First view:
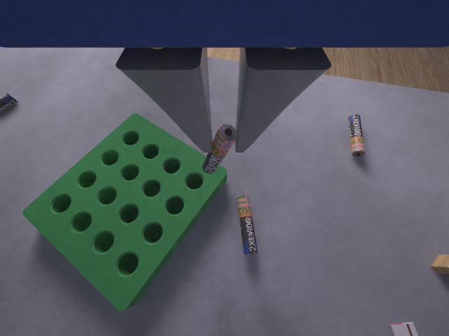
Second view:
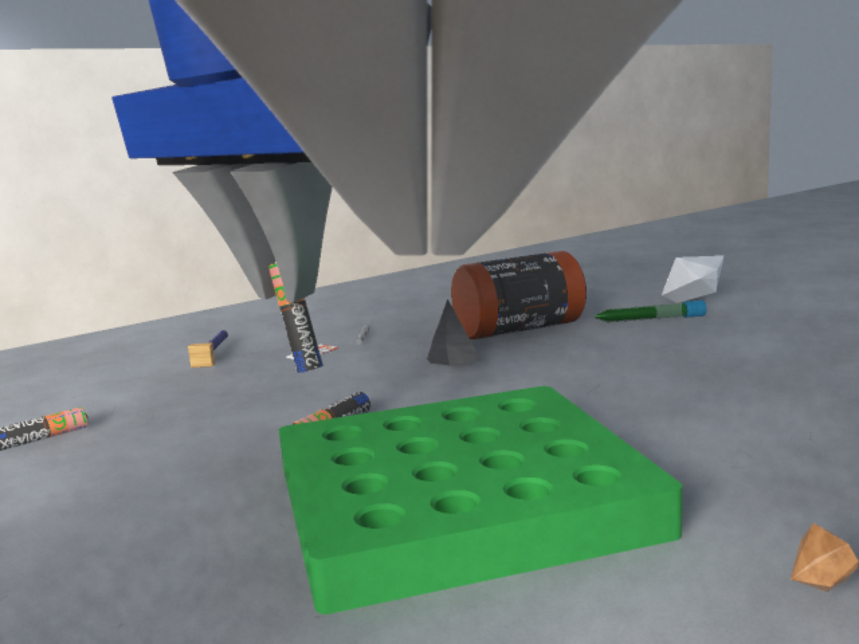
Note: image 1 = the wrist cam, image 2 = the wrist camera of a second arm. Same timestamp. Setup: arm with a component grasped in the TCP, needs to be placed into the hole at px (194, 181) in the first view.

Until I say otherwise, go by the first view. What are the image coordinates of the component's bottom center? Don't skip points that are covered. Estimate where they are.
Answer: (209, 167)
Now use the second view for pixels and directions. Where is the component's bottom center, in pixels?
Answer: (310, 369)
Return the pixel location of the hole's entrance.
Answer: (342, 432)
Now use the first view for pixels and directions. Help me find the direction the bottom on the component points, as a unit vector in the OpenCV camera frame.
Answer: [-0.27, 0.38, 0.88]
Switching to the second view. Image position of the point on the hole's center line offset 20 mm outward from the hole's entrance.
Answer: (337, 384)
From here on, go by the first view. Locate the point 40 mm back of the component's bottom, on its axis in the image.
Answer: (225, 136)
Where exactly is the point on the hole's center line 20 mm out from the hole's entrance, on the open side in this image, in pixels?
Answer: (190, 171)
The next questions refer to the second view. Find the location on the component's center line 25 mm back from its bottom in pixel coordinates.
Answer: (293, 308)
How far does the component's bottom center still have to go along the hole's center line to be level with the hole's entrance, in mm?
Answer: 24 mm
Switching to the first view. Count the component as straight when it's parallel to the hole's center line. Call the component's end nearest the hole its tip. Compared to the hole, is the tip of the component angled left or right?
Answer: Left.
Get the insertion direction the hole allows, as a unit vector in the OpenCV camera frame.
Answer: [0.00, 0.42, 0.91]
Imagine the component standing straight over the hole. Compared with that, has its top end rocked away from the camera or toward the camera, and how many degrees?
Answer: Toward the camera, 6.0 degrees.
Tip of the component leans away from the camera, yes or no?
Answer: Yes
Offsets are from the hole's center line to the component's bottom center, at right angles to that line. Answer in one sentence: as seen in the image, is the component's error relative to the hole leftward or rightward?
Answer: Its error is rightward.
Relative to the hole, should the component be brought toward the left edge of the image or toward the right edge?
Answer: It should be brought toward the left edge.
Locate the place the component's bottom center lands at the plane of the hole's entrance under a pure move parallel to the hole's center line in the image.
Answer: (211, 179)
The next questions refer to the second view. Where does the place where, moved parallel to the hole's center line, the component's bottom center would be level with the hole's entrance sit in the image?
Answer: (316, 427)
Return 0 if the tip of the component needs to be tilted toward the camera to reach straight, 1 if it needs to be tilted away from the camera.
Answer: 1
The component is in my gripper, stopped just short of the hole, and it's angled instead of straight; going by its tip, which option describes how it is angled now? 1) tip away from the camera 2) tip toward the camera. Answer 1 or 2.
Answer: 2
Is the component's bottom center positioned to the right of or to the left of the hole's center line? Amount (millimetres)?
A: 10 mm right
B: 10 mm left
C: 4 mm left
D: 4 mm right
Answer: B
